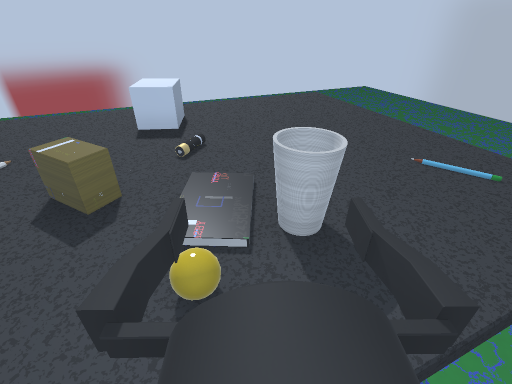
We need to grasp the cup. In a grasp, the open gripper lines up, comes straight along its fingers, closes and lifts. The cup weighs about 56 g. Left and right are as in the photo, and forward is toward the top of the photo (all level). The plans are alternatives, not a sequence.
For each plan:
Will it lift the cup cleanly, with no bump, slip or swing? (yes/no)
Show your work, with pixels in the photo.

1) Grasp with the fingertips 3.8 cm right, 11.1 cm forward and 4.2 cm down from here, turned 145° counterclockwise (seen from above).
Open fingertips: (260, 169) and (345, 196)
Their height above the table: 4.4 cm
Way in: clear.
The fingers overlap it by 2.2 cm from their tips.
Width at the pads: 5.5 cm
Once gripped, the pads press on it about 10° from head-on.
Weight: about 56 g
Center of mass: (303, 185)
The pads can hold that.
Answer: yes

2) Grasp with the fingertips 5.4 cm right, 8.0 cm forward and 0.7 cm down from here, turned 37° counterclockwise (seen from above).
Open fingertips: (284, 180) and (358, 150)
Their height above the table: 8.0 cm
Way in: clear.
The fingers overlap it by 0.8 cm from their tips.
They only catch its edge, so the first finger pushes it aside.
Answer: no
